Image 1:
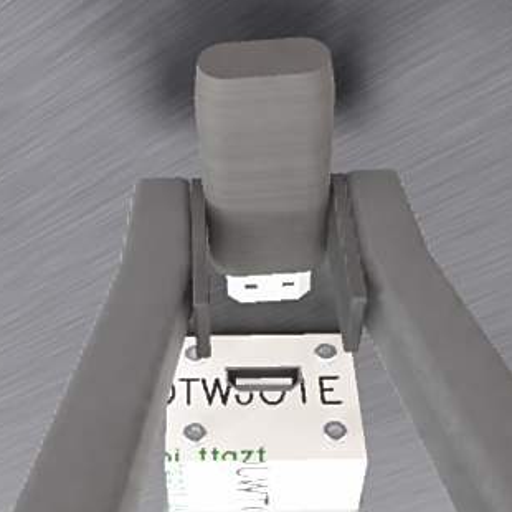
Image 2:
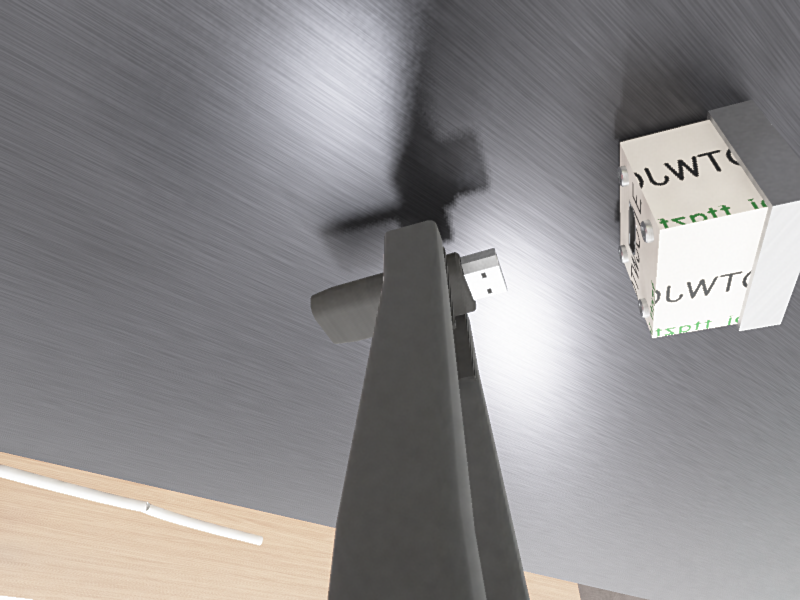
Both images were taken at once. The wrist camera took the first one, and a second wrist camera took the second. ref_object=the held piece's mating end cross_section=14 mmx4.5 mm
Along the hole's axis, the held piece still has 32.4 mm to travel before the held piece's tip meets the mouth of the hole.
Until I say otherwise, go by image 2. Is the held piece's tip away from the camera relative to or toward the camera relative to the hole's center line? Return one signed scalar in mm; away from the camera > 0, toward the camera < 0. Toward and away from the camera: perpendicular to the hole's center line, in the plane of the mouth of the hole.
-3

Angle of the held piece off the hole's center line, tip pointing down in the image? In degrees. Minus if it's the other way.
-3

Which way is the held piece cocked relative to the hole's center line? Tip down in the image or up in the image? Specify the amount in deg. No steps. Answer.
3° up
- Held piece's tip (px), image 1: (268, 290)
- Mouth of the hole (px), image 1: (263, 379)
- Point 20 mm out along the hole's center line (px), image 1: (266, 316)
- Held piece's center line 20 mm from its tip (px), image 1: (267, 211)
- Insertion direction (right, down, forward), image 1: [0.02, 0.70, 0.71]
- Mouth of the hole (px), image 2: (632, 231)
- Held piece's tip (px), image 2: (502, 272)
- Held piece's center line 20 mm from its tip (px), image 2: (426, 292)
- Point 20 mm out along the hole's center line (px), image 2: (548, 249)
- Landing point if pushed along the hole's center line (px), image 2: (637, 244)
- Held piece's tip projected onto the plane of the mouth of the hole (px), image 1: (264, 396)

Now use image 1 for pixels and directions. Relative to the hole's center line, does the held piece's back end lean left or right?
Left

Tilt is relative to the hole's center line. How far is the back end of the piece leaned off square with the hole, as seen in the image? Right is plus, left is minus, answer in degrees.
-2°
